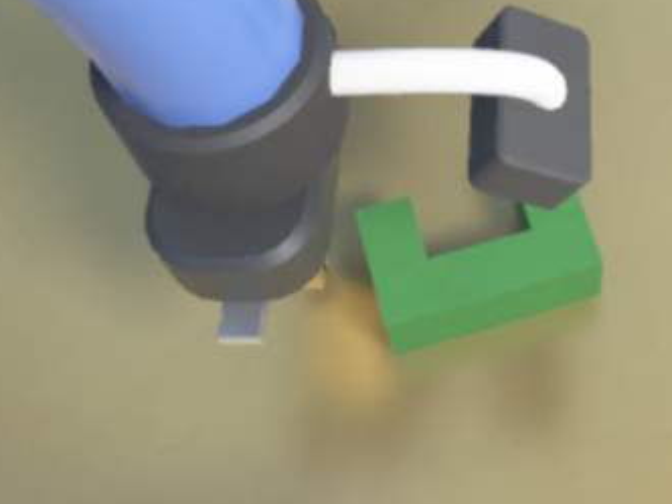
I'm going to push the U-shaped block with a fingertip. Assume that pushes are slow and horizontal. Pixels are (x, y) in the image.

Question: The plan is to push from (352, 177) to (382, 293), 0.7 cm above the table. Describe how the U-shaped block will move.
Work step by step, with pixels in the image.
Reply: In the image, it goes mostly down.
The center of mass is at (483, 263). Projected to the push's height, it's at (484, 272).
The push's line passes left of the center of mass.
Pushing down, left of the center of mass, turns it counterclockwise.
Answer: It slides, and turns counterclockwise by about 30° (seen from above).
